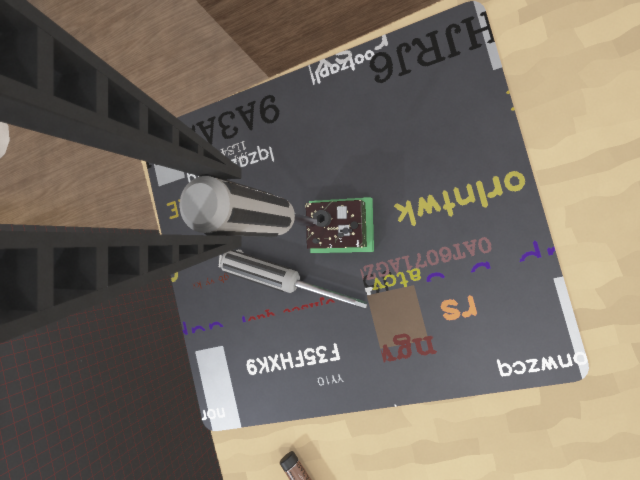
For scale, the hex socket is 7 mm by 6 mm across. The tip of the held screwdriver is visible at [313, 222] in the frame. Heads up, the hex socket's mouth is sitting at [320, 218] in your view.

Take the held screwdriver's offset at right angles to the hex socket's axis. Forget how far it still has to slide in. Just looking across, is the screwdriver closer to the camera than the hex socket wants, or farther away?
closer
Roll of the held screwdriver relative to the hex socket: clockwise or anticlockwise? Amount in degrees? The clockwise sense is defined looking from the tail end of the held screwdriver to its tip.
Unclear from this view: probably between 19° clockwise and 11° anticlockwise. I'd look again from closer, or from another side.
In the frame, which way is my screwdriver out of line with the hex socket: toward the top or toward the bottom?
bottom
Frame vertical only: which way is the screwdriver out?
Toward the bottom
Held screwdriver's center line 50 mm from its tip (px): [288, 218]
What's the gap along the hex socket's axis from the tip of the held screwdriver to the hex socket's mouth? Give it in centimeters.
Can't tell exactly from this far: probably 2.4 to 5.4 cm. A closer look would help.
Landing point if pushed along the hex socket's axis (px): [323, 223]
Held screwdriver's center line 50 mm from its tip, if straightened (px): [288, 218]
